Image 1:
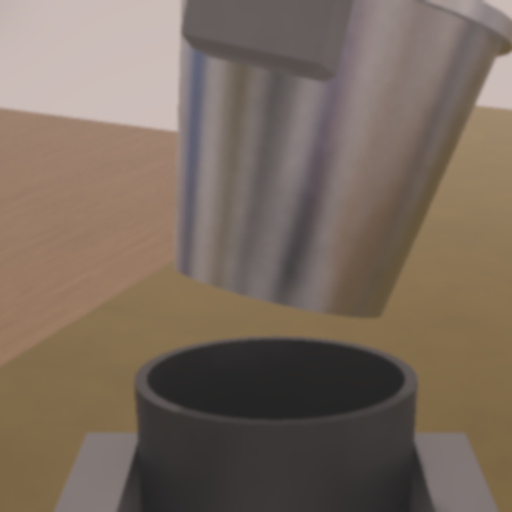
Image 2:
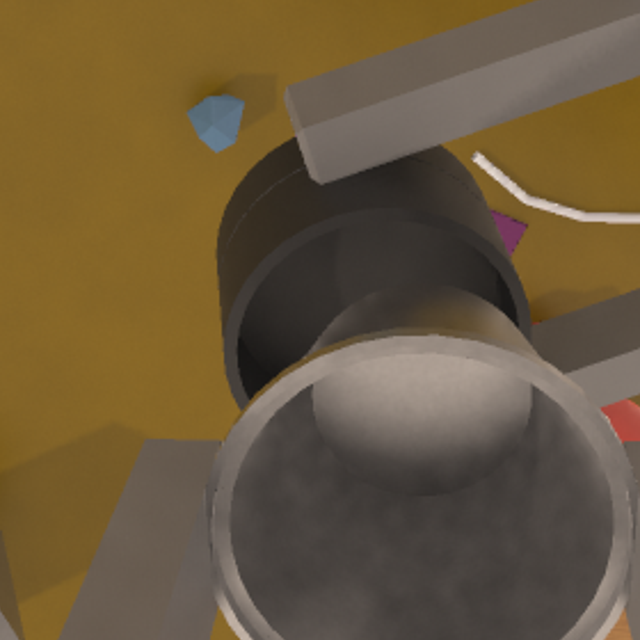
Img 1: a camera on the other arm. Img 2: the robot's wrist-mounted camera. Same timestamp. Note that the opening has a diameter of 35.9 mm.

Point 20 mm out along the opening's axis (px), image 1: [275, 228]
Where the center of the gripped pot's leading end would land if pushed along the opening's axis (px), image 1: [278, 382]
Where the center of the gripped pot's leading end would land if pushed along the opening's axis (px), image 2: [406, 339]

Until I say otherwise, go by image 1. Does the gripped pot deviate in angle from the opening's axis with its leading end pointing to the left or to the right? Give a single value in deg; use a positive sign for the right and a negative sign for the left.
-13

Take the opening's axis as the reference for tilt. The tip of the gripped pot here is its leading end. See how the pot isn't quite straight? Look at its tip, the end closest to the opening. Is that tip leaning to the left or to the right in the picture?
Left
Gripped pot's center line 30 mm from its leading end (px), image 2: [421, 513]
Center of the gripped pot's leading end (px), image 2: [421, 395]
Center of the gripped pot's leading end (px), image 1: [278, 289]
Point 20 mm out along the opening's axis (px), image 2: [402, 441]
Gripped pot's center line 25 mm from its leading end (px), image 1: [323, 89]
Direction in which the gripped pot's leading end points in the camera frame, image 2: [0.02, -0.44, 0.90]
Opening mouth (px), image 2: [379, 349]

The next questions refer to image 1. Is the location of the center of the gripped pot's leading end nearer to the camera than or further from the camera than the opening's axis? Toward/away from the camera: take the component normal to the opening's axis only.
Nearer

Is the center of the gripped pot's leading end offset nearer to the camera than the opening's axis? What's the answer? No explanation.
Yes

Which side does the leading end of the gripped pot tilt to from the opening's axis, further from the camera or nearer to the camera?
Nearer

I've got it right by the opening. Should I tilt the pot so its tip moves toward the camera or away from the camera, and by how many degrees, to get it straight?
Tip away from the camera, 6°
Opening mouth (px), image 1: [275, 374]

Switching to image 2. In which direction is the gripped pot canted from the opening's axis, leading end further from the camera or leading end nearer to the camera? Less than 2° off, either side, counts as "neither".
Further

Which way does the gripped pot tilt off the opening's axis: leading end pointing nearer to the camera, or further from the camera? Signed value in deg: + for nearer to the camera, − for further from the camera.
-13
